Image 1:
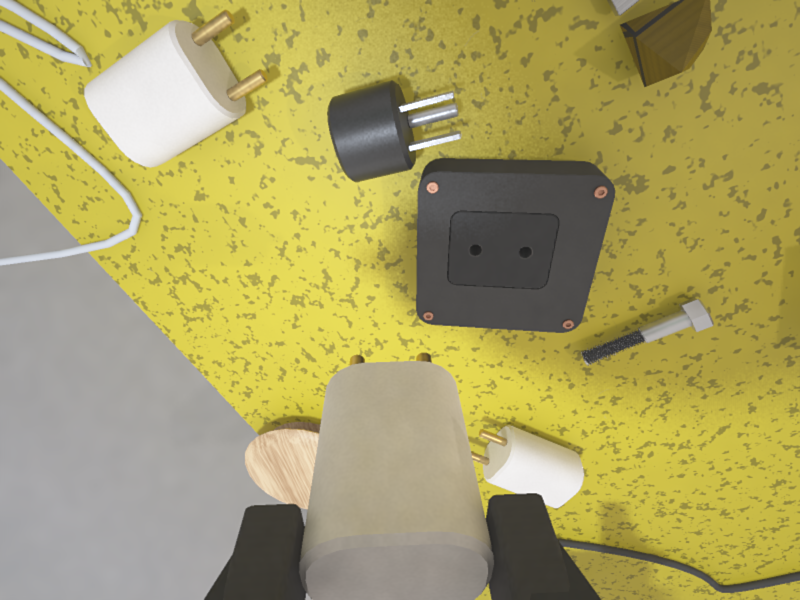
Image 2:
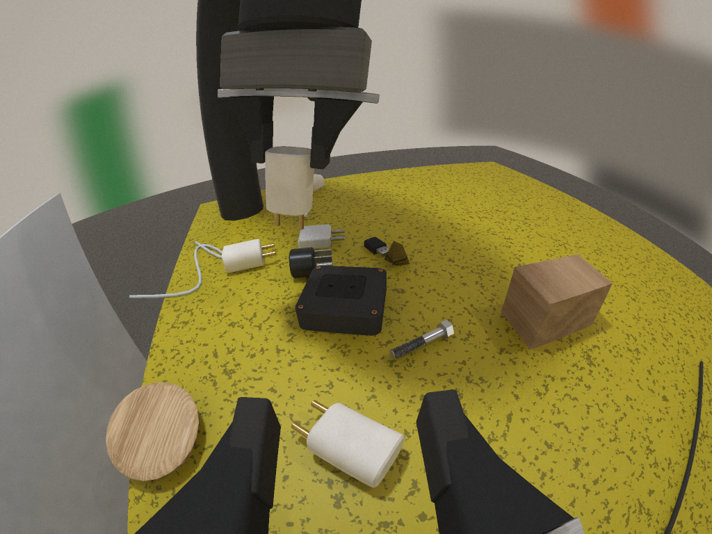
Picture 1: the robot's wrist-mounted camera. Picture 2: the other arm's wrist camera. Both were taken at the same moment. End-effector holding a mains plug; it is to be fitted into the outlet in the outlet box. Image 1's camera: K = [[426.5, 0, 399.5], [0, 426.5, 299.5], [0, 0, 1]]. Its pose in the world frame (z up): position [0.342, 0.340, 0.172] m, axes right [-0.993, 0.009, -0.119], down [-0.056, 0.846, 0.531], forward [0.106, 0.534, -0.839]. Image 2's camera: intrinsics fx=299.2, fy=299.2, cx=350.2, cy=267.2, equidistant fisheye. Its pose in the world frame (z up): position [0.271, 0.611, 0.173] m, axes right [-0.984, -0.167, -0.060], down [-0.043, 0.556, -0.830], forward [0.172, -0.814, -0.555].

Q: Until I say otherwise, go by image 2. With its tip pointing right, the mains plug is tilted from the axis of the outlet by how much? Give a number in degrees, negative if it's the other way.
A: -9
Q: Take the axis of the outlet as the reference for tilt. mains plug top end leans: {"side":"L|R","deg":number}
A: {"side":"R","deg":9}
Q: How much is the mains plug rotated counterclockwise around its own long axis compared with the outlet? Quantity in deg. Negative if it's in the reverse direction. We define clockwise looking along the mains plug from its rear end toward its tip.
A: 0
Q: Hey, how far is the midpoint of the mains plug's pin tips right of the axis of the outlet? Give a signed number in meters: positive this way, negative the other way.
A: -0.0352
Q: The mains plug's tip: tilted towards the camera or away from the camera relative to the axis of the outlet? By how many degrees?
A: 3° away
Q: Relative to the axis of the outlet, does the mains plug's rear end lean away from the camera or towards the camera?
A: Towards
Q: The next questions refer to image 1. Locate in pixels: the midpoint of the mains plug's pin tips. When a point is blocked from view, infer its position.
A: (390, 358)
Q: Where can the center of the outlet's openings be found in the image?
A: (500, 251)
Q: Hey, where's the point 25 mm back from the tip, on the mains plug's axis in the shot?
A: (392, 425)
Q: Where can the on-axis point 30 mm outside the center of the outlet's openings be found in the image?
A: (507, 291)
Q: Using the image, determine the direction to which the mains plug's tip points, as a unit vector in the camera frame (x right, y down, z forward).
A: [-0.04, -0.53, 0.85]
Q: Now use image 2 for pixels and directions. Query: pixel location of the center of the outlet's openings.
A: (341, 285)
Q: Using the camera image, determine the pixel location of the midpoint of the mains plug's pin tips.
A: (289, 226)
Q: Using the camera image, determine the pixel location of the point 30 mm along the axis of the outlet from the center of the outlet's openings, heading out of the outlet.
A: (338, 255)
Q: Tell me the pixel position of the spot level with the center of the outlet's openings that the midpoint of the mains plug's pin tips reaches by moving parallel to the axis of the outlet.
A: (300, 288)
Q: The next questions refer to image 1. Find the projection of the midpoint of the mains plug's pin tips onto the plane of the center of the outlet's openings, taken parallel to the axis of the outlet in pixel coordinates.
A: (410, 264)
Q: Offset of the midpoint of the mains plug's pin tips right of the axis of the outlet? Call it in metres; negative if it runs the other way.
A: -0.0350
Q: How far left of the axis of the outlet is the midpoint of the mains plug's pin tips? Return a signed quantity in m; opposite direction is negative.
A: 0.0350
